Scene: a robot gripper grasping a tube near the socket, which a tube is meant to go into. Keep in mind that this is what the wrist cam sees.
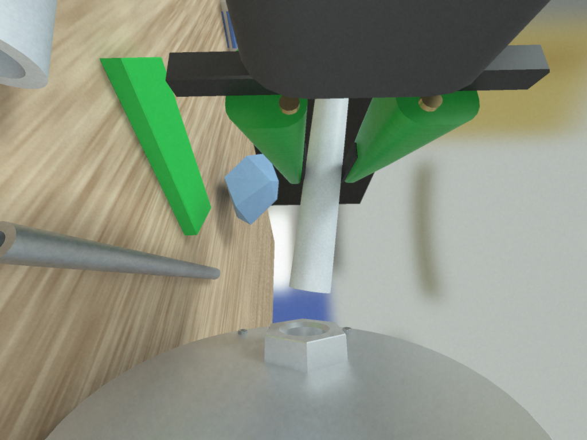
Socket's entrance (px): (304, 328)
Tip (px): (309, 289)
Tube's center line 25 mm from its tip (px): (315, 238)
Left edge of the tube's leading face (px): (289, 286)
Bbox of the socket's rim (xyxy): [283, 322, 325, 334]
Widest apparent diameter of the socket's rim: 42 px
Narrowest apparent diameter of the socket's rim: 12 px
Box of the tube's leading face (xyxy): [289, 286, 330, 293]
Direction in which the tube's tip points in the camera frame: [-0.14, 0.96, -0.23]
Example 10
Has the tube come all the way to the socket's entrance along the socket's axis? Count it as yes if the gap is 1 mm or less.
No
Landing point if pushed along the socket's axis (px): (310, 330)
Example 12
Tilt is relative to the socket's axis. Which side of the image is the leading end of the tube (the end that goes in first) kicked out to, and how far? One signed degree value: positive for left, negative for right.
9°
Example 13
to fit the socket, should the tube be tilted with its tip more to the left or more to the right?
right
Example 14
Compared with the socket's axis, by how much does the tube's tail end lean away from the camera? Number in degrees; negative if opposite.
1
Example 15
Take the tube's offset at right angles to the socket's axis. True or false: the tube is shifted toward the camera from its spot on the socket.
True
